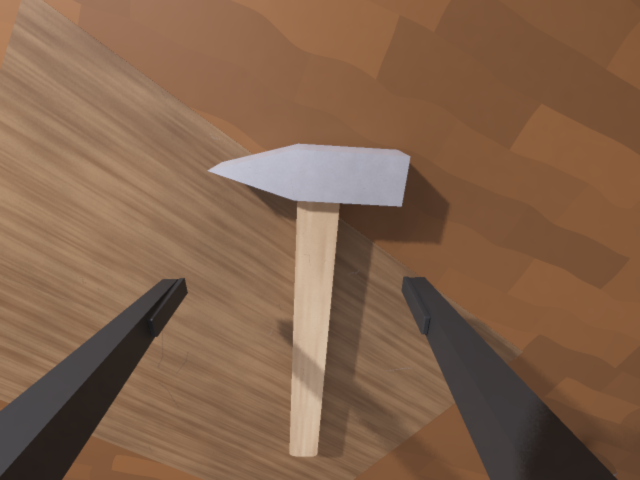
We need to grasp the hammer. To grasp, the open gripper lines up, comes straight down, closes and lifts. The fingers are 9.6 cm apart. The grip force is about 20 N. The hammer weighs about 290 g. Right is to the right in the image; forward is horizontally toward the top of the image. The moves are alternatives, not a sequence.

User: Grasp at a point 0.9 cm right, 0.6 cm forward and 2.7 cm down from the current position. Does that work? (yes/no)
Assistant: yes

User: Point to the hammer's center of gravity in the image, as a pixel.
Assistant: (323, 200)

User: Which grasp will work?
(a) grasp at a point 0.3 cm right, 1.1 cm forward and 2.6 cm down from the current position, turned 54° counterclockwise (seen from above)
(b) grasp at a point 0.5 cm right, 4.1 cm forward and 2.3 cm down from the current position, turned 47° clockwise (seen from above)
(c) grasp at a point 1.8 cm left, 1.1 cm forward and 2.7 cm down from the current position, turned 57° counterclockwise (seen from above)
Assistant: (b)

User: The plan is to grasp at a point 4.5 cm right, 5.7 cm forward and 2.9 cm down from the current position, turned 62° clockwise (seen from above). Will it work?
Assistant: No.

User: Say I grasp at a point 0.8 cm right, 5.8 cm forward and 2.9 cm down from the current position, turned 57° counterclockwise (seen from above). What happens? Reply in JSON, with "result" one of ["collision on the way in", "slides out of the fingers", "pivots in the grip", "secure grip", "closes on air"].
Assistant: {"result": "secure grip"}

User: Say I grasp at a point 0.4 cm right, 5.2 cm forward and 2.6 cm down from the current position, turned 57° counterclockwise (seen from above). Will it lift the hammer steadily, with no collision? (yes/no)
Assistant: yes

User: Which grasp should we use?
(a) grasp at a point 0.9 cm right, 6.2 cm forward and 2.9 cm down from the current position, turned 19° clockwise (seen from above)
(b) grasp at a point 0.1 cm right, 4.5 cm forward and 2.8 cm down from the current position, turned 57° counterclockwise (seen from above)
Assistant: (b)
